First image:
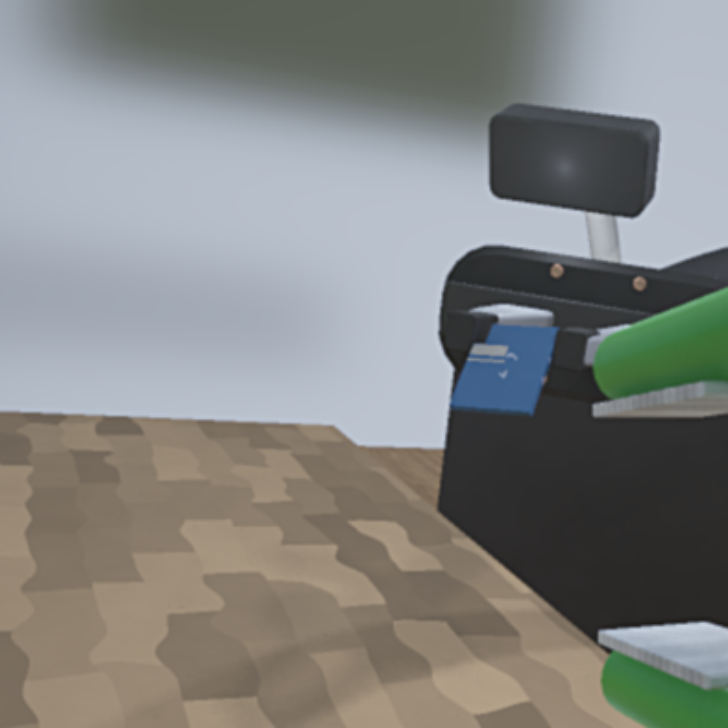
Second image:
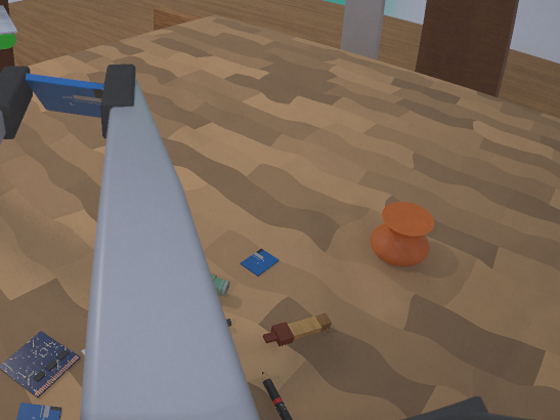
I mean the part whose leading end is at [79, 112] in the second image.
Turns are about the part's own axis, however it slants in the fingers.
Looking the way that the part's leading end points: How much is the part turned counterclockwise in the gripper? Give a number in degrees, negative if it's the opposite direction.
-9
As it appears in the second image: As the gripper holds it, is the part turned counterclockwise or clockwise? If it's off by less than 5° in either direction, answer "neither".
Clockwise
